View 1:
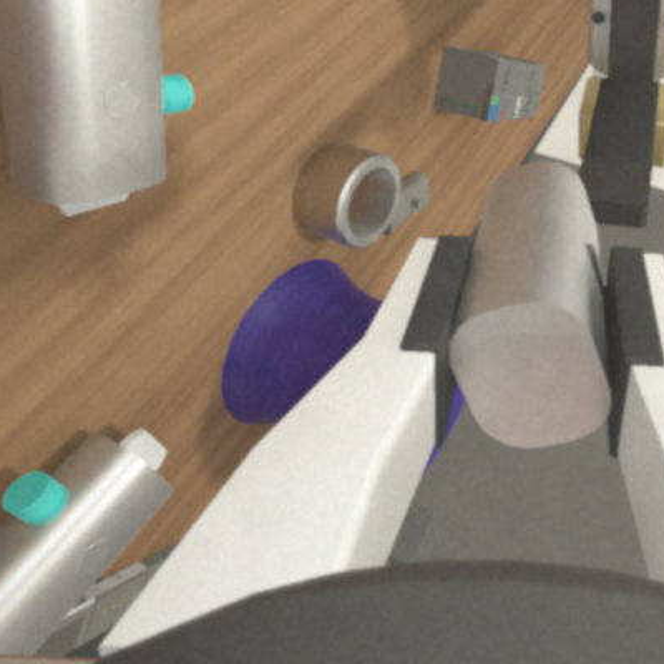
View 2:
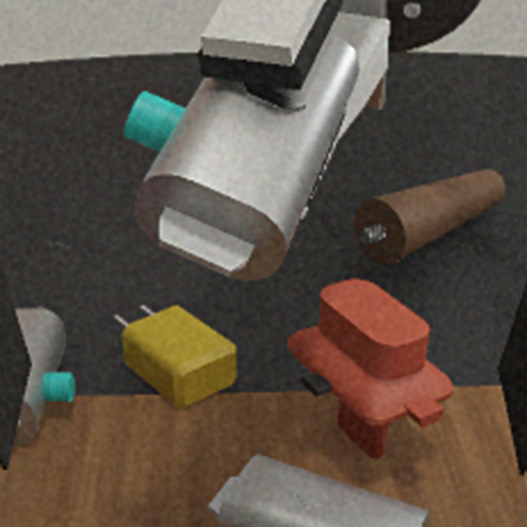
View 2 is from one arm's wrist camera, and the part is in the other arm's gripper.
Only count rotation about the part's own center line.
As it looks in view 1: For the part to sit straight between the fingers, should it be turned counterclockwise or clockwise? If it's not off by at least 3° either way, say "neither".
Clockwise
